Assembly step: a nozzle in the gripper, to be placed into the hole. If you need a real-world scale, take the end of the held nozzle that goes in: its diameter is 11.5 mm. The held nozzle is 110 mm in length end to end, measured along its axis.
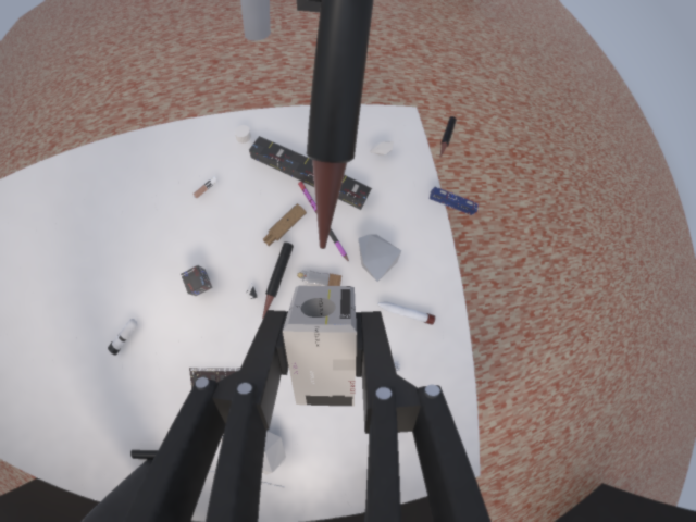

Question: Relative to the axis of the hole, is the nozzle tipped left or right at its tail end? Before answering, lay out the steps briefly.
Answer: Tip at (322, 247)
50 mm back along its center line: (335, 106)
If it were straight, that would be at (319, 106)
The difference has a component of 15.2 px right
At about 3.16 px/mm, that's 15.2 / 3.16 = 4.8 mm
Its tail end leans asin(4.8 / 50) = 6° that way, so its tip points left
So: Right

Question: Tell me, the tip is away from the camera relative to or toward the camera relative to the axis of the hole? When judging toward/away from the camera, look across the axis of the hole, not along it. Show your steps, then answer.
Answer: Tip at (322, 247), hole at (318, 307)
Gap along the axis ≈ 25.4 mm
Pushed straight in, it lands at (325, 305)
Its miss has a component of 1.9 px away from the camera
Scale that way ≈ 1.4 px/mm
Offset = 1.9 / 1.4 = 1.4 mm
So: Away

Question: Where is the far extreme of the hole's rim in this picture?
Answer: (317, 297)

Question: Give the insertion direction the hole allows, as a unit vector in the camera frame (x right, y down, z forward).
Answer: [0.00, 0.91, 0.41]

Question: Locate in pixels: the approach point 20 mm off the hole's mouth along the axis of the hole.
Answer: (315, 262)

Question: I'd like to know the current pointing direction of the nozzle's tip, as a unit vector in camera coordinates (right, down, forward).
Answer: [-0.11, 0.86, 0.49]

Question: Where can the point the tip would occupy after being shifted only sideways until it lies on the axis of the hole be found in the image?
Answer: (314, 249)

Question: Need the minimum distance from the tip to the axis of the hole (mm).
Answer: 3.2
